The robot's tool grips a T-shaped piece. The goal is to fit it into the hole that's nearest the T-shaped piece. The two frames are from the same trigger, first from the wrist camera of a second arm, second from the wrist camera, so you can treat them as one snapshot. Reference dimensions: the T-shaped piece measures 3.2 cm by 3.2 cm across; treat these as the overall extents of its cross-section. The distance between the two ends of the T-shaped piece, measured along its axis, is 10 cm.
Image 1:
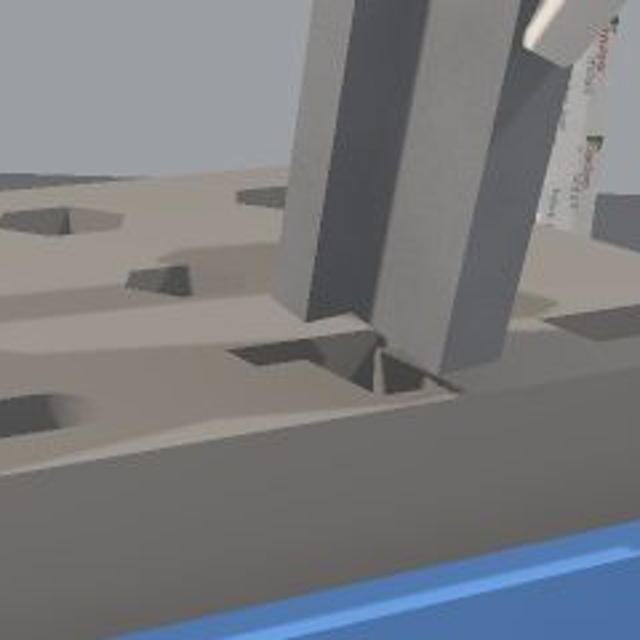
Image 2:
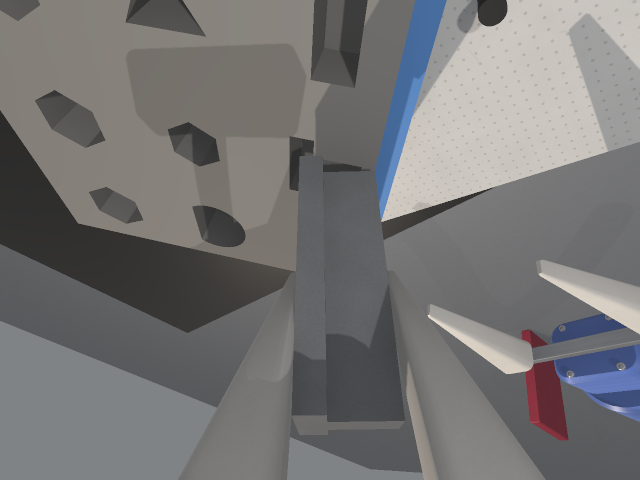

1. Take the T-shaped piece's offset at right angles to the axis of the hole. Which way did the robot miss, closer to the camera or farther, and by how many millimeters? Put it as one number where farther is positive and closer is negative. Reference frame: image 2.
-4.4 mm
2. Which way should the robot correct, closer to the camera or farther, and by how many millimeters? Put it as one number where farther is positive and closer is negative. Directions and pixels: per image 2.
+4.4 mm
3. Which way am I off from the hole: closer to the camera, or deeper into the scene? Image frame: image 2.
Closer to the camera.
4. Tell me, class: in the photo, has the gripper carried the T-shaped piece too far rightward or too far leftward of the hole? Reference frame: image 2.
It has carried it too far rightward.
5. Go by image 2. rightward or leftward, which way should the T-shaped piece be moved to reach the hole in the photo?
leftward
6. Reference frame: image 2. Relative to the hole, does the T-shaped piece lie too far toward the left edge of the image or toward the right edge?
It lies too far toward the right edge.
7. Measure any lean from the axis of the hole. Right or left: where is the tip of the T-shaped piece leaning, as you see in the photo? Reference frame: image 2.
left
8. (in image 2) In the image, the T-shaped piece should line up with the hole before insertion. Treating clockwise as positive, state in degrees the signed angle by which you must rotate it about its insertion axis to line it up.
+5°
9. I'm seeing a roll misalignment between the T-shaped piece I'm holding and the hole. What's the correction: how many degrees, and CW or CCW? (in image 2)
5° CW
